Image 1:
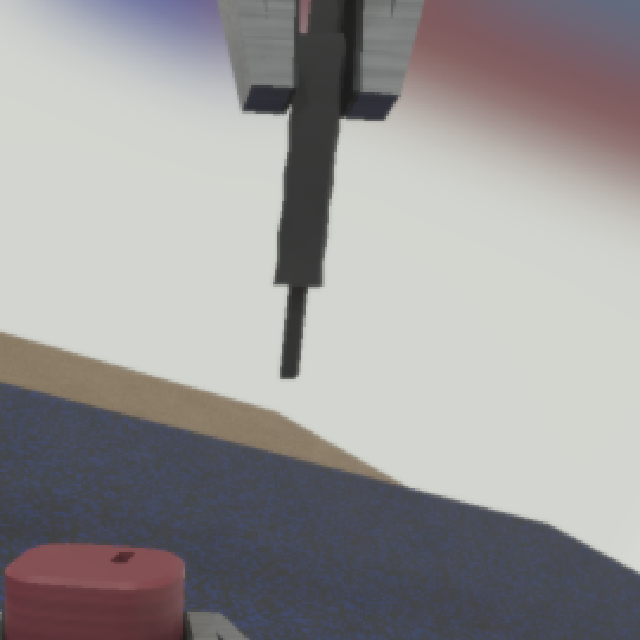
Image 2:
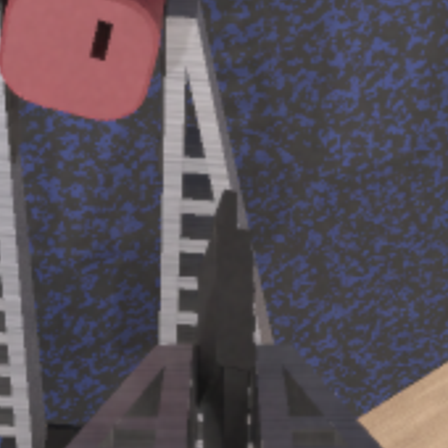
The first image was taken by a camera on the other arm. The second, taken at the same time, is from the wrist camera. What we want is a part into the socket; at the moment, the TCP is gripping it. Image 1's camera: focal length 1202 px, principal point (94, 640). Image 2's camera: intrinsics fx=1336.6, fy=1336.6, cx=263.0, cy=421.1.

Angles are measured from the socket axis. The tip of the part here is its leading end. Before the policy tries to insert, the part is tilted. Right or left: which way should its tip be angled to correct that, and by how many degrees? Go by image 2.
Right, 2 degrees
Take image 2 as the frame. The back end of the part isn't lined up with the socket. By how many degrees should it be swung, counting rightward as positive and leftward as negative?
-2°
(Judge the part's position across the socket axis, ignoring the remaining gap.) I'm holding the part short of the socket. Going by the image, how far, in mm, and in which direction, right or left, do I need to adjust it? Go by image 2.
22 mm, left
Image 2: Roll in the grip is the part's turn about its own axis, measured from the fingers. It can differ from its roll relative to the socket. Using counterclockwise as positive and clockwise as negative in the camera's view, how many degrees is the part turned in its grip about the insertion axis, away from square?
-17°
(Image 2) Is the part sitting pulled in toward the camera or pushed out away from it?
Pushed out away from the camera, 9 mm.
